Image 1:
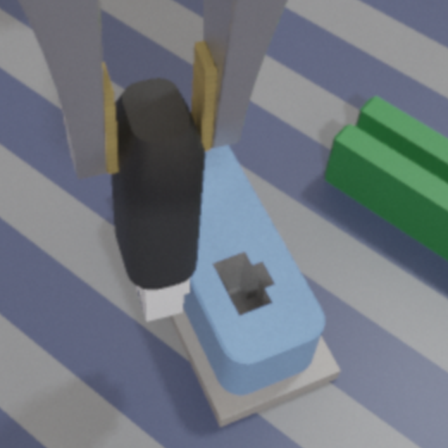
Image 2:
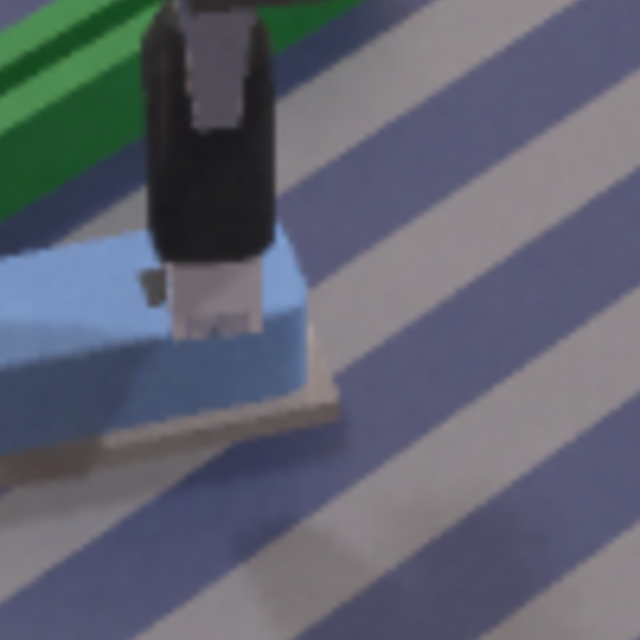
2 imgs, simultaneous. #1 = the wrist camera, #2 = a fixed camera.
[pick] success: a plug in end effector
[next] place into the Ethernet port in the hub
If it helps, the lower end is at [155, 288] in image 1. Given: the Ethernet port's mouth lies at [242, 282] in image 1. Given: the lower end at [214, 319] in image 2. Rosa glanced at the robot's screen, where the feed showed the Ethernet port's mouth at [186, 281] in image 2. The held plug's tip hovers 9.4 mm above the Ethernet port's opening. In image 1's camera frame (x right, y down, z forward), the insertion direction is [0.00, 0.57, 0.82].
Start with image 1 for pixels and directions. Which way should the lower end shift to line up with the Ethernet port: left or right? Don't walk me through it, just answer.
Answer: Right

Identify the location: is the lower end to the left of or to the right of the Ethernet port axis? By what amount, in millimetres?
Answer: Left, 15.8 mm

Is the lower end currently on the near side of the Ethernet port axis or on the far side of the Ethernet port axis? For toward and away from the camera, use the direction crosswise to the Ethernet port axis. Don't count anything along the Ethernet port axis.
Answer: Near side

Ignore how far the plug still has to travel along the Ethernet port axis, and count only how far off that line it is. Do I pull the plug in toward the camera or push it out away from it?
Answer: Push it out away from the camera, 7.7 mm.

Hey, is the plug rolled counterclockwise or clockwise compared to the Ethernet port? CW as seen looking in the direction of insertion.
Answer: Clockwise

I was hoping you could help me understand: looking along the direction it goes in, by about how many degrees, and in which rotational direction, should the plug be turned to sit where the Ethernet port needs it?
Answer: 6.9° counterclockwise

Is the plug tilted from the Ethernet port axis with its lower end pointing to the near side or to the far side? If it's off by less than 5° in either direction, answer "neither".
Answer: neither
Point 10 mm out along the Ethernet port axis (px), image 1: [246, 257]
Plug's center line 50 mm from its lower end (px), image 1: [155, 119]
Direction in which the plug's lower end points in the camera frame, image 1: [0.00, 0.57, 0.82]
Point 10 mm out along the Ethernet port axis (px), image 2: [184, 225]
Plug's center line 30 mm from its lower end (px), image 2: [209, 146]
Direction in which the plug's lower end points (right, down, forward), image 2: [-0.03, 0.65, 0.76]
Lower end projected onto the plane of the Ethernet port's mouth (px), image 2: [215, 371]
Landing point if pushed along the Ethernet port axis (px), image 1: [155, 311]
